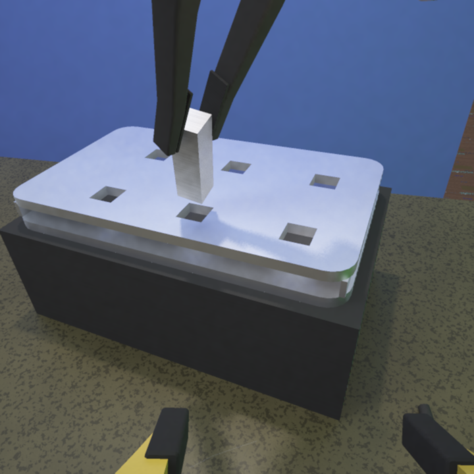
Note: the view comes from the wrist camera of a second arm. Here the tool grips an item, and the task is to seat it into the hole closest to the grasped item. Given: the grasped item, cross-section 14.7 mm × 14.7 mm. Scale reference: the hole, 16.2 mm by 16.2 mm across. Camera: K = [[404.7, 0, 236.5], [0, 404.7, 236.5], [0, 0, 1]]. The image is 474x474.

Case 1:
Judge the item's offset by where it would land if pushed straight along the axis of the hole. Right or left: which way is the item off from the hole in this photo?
It's off to the right.
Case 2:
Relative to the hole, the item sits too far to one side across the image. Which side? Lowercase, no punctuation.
right
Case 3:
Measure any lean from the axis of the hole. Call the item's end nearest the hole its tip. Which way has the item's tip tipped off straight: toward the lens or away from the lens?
Away from the lens, by 18.4°.
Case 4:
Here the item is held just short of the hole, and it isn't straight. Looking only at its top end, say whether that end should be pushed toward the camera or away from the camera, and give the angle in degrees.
Away from the camera, 18.4°
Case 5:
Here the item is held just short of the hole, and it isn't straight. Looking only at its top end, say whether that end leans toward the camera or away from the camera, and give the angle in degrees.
Toward the camera, 18.4°
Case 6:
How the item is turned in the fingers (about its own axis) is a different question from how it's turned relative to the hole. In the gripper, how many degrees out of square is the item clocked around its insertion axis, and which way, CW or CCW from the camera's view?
22.7° CCW
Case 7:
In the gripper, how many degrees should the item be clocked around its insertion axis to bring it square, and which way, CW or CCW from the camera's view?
22.7° CW
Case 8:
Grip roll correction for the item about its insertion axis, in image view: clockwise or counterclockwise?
clockwise
